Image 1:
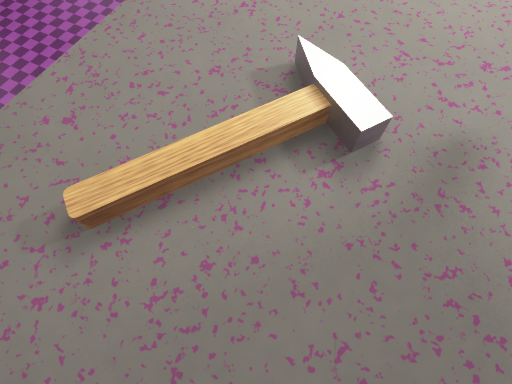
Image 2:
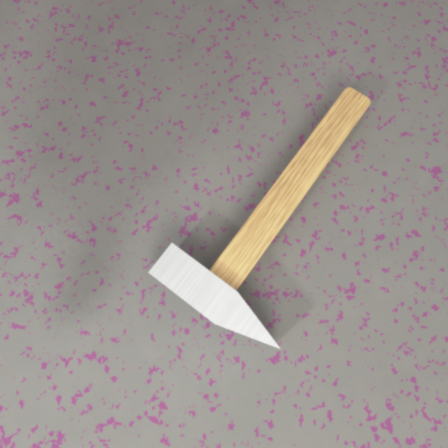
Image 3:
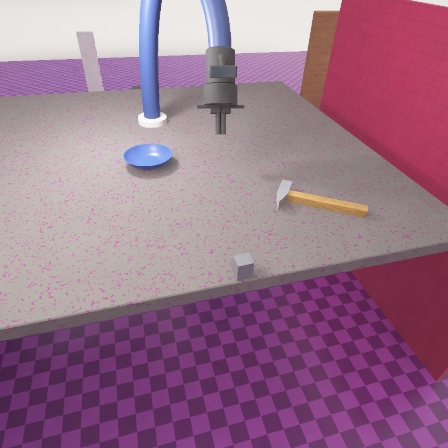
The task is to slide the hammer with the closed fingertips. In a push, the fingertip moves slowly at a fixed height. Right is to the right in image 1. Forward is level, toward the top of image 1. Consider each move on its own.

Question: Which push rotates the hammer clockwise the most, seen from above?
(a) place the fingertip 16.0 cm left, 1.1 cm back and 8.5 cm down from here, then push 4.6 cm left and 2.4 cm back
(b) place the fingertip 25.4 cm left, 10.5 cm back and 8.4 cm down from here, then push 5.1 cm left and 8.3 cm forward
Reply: (b)

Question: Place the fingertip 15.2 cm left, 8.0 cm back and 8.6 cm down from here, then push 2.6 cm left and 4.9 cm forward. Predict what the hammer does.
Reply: It slides, and turns counterclockwise by about 20° (seen from above).

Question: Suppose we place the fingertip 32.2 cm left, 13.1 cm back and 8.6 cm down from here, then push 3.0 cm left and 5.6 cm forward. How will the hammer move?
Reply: It slides, and turns clockwise by about 20° (seen from above).

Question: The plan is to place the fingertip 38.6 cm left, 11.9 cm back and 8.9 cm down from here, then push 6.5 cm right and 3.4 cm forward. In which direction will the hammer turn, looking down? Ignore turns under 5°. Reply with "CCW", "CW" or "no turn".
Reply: no turn

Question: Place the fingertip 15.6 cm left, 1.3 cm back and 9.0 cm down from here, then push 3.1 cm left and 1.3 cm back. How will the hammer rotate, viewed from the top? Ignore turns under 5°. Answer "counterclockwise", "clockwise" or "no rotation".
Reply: no rotation

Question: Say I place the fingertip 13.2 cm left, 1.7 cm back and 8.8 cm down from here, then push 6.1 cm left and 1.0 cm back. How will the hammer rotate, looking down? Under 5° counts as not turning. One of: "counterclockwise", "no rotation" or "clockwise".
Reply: no rotation

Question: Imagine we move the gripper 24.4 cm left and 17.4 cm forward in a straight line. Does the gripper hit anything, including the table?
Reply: No.

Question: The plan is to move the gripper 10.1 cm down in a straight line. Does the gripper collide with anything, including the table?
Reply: Yes
